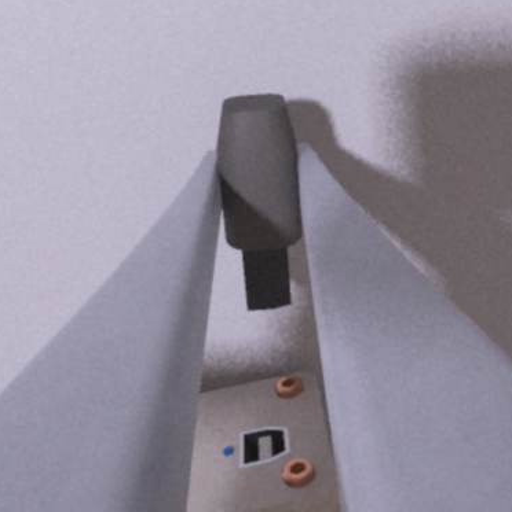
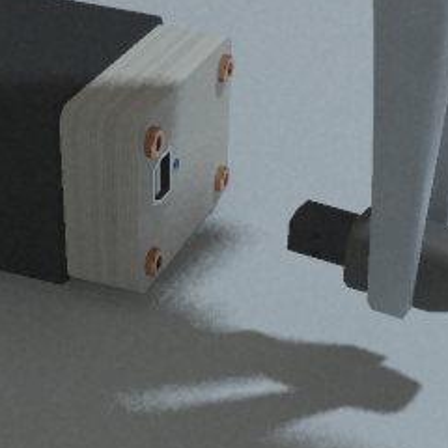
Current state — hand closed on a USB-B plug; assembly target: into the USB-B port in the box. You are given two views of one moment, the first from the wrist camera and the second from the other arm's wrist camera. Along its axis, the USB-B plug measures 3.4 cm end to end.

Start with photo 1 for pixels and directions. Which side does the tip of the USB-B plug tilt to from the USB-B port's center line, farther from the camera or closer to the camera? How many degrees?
1° farther
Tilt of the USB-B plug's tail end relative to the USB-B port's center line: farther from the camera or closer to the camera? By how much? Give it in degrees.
1° closer
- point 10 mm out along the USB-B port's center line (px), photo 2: (212, 188)
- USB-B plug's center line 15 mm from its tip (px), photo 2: (373, 250)
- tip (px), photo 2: (296, 227)
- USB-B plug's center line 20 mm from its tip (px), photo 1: (260, 187)
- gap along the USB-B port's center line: 29 mm
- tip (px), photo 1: (269, 298)
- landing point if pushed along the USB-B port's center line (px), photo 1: (304, 436)
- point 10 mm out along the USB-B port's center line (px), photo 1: (251, 399)
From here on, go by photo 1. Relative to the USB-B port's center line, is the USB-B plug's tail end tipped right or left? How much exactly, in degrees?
8° right
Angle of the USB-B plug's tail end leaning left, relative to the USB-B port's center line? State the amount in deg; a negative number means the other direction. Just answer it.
-8
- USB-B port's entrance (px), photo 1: (264, 444)
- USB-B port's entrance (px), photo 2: (162, 178)
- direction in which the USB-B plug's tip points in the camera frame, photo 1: [0.07, 0.94, 0.34]
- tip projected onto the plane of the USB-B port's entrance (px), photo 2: (146, 195)
